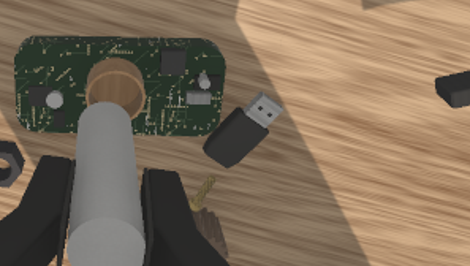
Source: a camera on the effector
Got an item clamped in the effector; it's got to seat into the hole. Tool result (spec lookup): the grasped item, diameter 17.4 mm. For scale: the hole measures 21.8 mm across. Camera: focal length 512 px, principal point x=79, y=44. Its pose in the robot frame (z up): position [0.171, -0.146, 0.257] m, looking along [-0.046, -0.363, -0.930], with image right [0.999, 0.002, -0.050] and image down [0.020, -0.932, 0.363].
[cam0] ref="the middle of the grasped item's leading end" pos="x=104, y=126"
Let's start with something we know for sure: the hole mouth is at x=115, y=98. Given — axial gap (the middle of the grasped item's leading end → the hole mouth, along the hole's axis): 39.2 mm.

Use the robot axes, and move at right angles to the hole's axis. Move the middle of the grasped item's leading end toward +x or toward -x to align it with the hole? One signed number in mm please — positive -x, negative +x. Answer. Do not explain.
-4
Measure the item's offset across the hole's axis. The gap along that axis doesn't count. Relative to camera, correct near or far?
Far
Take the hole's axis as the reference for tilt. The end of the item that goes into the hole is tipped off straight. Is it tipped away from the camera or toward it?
away
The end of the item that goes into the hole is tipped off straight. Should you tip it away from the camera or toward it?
toward
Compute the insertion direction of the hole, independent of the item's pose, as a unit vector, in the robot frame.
[0.00, 0.00, -1.00]
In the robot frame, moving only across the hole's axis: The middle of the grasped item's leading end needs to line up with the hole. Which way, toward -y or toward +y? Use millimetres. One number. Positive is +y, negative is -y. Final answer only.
-10
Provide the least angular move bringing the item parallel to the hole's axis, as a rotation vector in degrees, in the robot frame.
[3, 0, 0]
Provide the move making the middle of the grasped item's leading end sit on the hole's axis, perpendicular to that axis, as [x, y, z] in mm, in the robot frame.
[4.4, -9.9, 0.0]
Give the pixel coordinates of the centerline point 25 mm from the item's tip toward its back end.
x=105, y=167
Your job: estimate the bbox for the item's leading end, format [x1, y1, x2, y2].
[78, 101, 131, 149]
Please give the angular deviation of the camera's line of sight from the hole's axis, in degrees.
27
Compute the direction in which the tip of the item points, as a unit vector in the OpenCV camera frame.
[0.04, -0.32, 0.95]
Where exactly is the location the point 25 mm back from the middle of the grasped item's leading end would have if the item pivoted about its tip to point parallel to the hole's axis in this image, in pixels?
x=104, y=171
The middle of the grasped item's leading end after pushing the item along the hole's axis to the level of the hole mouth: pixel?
x=105, y=75
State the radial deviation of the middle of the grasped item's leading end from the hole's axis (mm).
11
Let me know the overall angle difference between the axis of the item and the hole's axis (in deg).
3
